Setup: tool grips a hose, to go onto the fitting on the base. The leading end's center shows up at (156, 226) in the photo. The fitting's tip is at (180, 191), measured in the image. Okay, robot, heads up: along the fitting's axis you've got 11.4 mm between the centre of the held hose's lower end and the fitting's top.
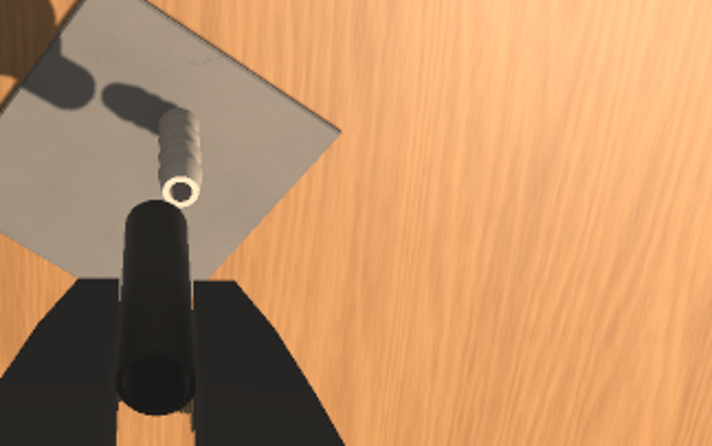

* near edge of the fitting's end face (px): (180, 176)
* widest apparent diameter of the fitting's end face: 36 px
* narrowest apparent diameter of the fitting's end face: 31 px
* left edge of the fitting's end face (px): (162, 191)
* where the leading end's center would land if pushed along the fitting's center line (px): (156, 194)
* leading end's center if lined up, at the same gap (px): (181, 223)
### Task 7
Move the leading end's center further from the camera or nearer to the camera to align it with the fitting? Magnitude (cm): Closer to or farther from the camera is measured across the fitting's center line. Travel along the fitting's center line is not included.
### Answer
0.07 cm nearer
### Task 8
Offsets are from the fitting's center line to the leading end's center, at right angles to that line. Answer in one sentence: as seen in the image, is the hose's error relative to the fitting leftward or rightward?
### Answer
Its error is leftward.
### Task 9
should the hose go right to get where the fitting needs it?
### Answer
yes
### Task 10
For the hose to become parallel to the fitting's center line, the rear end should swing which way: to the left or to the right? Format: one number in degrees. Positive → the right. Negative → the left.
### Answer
-0.6
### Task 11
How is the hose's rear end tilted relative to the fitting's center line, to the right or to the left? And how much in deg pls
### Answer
0.6° right
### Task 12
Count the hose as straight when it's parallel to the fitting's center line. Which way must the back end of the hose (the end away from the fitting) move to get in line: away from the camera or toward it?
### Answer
Away from the camera
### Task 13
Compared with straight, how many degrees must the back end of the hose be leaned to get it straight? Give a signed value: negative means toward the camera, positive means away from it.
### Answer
+2.7°
